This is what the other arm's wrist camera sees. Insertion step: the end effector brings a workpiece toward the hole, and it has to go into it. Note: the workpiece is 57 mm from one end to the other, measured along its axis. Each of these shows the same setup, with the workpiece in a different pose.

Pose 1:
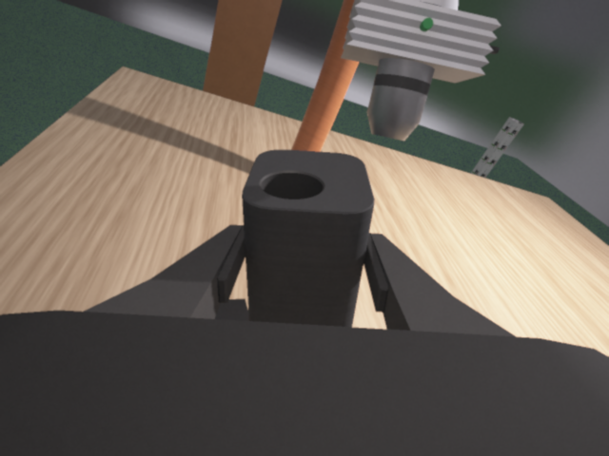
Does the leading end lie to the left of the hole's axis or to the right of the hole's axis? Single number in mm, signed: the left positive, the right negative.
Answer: -24.7
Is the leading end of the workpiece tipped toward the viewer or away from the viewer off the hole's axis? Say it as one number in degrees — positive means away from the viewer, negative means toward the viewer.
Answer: -17

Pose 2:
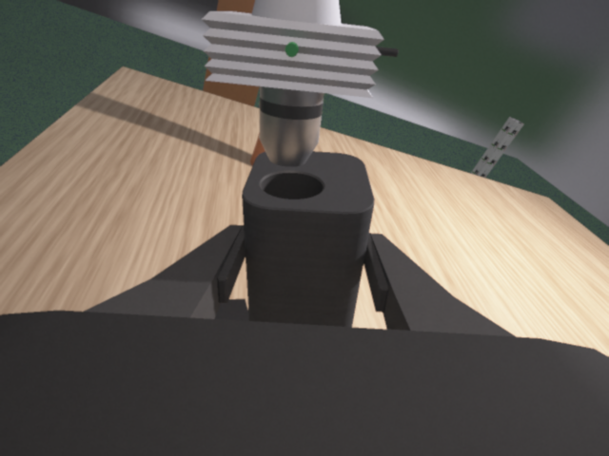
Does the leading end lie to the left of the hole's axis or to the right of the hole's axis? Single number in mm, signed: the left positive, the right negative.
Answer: 1.4
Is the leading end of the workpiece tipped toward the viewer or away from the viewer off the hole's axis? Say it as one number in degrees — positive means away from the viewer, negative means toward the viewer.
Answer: -1

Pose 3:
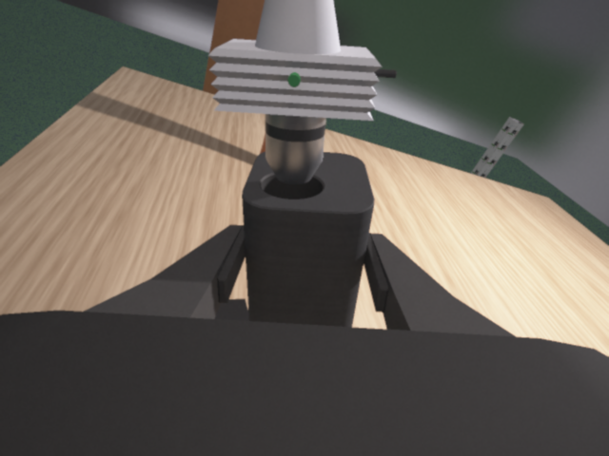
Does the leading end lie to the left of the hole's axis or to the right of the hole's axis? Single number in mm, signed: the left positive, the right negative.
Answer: -0.3
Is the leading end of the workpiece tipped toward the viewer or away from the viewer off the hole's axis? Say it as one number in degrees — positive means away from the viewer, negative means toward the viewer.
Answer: 1

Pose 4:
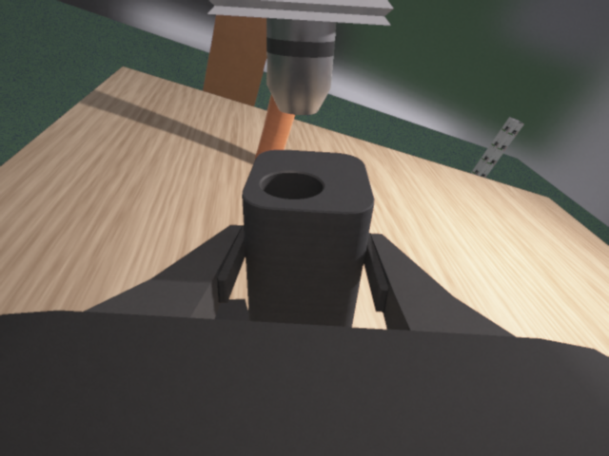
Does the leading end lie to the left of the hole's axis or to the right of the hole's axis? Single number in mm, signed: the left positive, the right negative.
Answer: -0.9
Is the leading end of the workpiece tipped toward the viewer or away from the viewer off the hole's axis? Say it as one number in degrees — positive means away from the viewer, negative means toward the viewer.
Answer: 0

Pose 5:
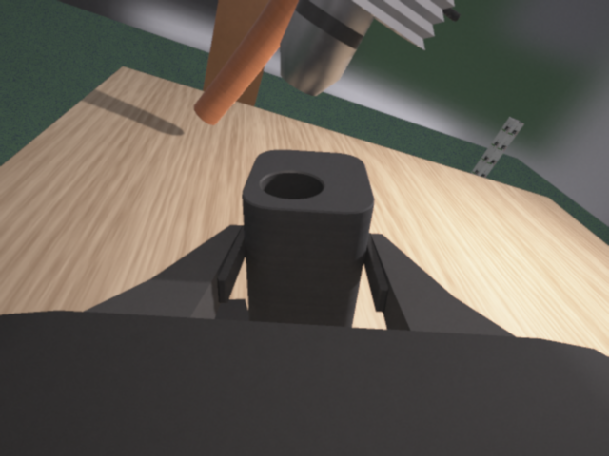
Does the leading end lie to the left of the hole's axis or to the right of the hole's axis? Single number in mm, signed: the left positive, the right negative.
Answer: -0.8
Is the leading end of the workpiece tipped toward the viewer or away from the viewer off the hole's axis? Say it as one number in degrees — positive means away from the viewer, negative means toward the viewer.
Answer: 3

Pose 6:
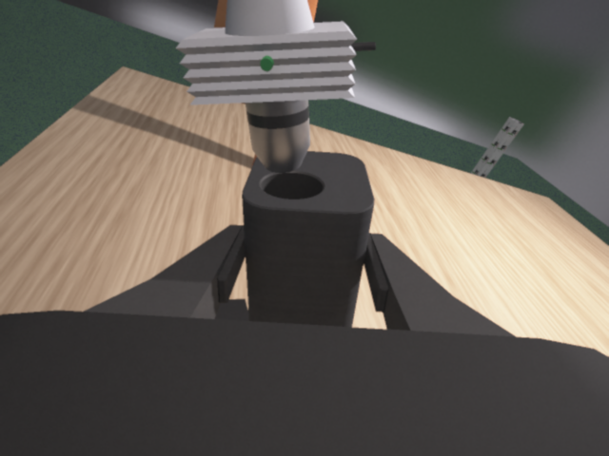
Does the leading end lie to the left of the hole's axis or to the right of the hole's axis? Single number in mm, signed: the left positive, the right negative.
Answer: 2.6
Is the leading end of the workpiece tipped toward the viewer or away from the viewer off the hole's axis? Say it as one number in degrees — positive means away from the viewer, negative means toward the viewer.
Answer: 2

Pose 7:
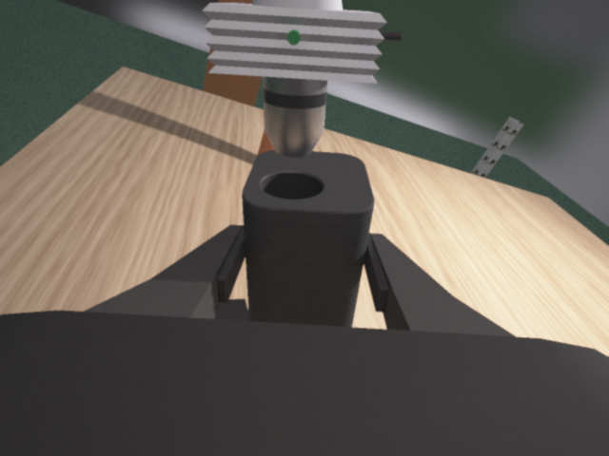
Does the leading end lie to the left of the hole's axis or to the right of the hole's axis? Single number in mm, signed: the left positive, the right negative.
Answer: 0.0
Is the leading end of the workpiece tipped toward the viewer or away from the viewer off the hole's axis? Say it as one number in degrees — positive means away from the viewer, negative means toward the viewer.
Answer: 0

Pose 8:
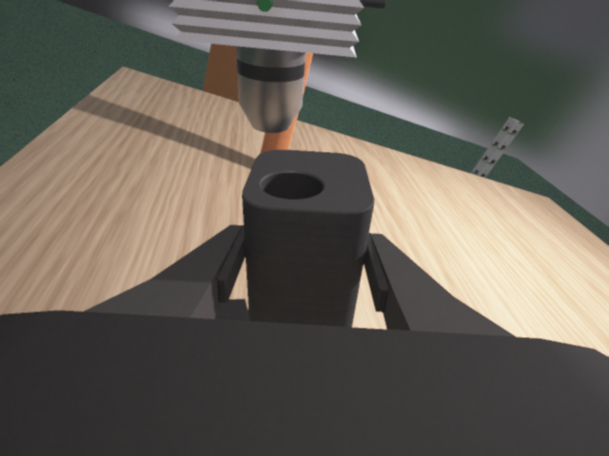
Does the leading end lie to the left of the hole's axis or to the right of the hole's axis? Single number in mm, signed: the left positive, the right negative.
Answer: 5.7
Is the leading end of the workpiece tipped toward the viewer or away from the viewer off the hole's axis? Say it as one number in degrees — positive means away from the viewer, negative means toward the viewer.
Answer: 6
